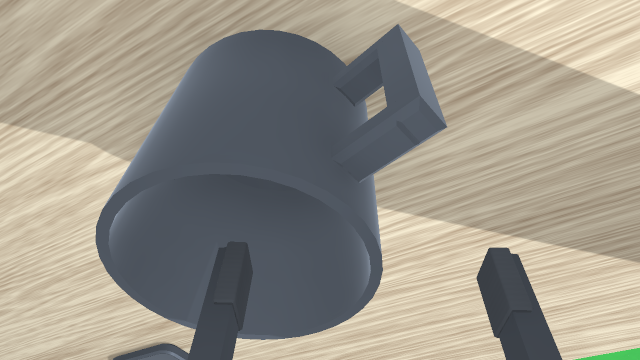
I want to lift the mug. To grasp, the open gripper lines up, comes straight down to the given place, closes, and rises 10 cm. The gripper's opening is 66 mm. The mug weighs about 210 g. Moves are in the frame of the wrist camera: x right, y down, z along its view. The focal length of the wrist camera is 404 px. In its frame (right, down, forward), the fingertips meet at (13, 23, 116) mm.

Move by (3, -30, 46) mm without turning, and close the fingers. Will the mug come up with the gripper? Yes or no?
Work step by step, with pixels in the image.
Open fingertips: (277, 162) and (442, 164)
Their height above the table: 25 mm
Way in: clear.
The fingers overlap it by 55 mm from their tips.
Width at the pads: 4 mm
Once gripped, the pads press on it head-on.
Weight: about 210 g
Center of mass: (274, 162), 36 mm horizontally from the middle of where it's gripped
The pads can hold that.
Answer: Yes

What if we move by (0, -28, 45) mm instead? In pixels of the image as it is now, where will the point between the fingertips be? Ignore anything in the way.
(352, 166)

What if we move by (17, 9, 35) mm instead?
(400, 267)
